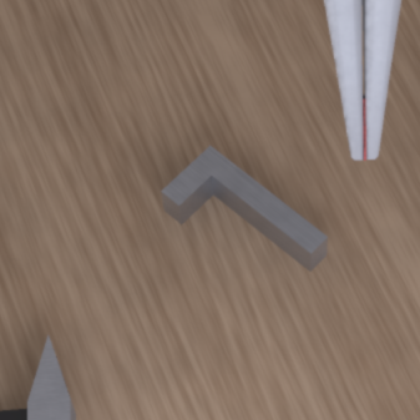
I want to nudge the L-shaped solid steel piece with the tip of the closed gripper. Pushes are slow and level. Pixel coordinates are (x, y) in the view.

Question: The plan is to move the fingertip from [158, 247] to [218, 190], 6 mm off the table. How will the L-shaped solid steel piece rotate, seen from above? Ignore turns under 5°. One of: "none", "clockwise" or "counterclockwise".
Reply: clockwise
